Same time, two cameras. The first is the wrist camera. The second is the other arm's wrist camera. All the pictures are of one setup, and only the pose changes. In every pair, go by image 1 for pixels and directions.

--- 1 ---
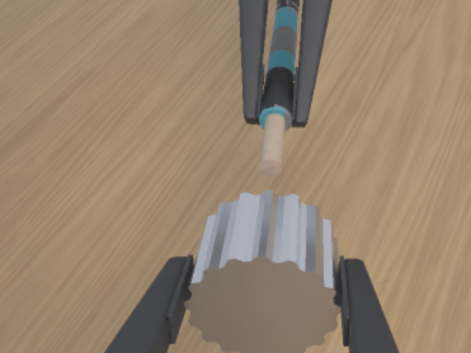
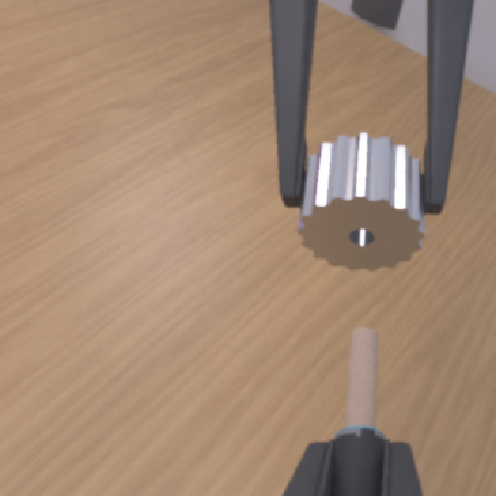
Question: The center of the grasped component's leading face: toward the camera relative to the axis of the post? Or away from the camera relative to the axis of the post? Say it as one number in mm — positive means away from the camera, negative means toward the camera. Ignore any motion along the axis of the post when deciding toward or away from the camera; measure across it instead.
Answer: -0.4

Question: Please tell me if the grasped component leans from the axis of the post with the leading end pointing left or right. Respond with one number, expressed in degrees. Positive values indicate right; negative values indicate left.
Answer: +0.5

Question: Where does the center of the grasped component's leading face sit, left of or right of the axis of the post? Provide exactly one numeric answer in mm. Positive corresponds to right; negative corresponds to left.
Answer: +1.8
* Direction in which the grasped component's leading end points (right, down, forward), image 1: [0.02, -0.54, 0.84]

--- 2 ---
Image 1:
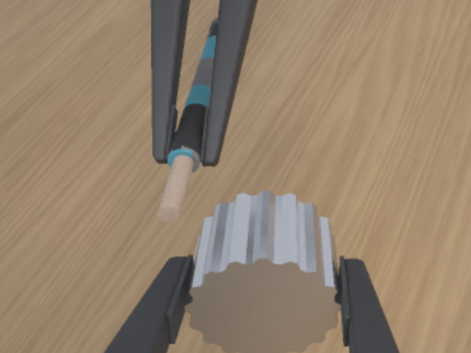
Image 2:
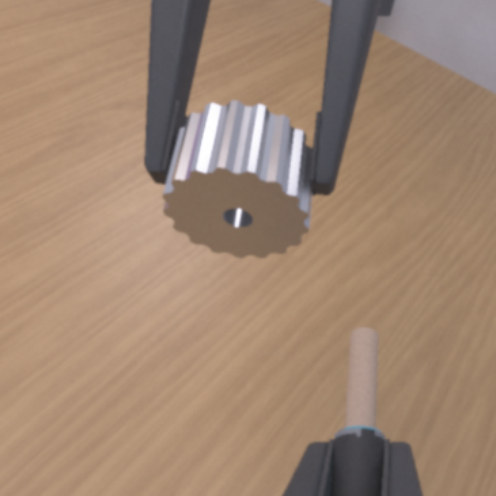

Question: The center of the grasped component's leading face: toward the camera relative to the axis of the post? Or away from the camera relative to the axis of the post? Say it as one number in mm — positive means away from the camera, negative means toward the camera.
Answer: -19.2

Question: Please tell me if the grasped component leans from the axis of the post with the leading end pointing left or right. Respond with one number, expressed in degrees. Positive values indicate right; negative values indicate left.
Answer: -0.7

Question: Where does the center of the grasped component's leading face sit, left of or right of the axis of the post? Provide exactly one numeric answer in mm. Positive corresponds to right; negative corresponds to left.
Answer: +26.5
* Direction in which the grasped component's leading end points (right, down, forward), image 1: [-0.03, -0.56, 0.83]

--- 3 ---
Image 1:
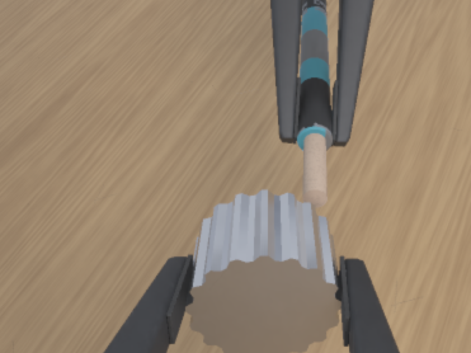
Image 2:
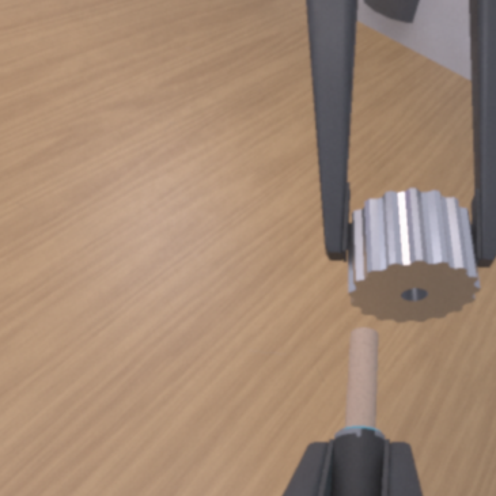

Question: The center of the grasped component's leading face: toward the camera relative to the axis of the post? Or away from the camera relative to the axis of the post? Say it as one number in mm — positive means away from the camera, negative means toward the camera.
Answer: +2.7

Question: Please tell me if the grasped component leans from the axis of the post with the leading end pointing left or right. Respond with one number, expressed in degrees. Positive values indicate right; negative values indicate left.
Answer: -3.8

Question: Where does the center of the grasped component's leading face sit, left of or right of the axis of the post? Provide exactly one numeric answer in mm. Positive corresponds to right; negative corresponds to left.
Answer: -11.8
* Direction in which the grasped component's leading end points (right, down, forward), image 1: [-0.06, -0.54, 0.84]

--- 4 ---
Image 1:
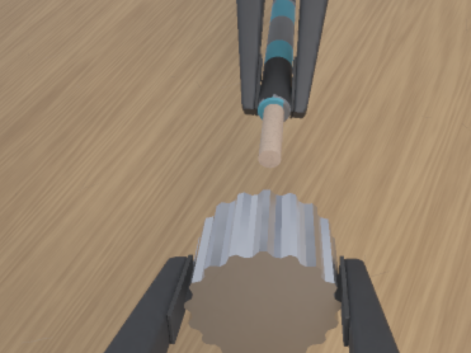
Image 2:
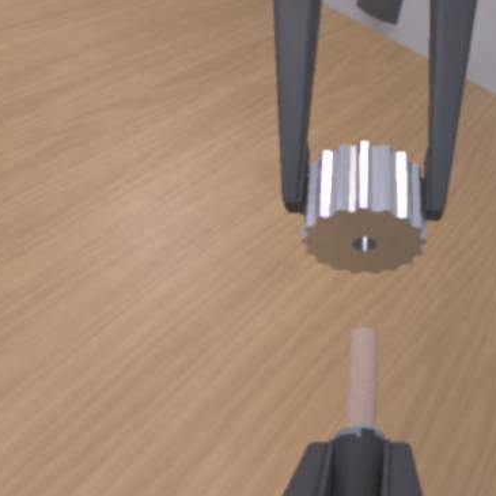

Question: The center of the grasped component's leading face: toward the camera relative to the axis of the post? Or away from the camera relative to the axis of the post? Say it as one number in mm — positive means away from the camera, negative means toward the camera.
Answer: +2.9

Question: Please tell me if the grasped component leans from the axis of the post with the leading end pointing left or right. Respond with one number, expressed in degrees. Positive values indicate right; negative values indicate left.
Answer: -1.0

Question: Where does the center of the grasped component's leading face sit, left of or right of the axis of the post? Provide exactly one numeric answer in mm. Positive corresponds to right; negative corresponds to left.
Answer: +1.4
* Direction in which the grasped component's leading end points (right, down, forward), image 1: [-0.03, -0.50, 0.87]

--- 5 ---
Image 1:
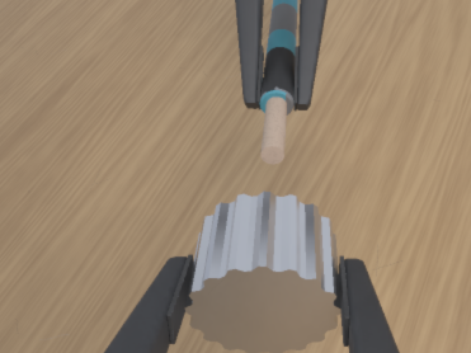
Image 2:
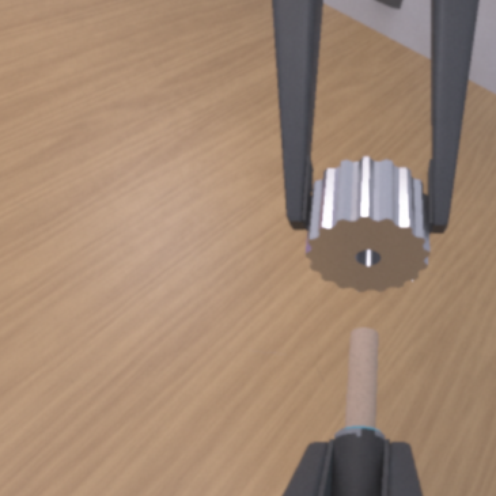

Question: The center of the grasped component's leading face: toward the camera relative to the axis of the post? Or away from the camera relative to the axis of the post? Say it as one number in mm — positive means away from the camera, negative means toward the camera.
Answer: +4.7

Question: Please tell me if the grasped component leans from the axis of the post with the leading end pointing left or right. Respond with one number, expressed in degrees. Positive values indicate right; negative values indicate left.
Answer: -1.0

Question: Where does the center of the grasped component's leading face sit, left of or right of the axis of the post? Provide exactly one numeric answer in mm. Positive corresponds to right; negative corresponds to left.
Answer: +0.6
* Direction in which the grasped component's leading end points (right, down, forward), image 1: [-0.01, -0.62, 0.78]
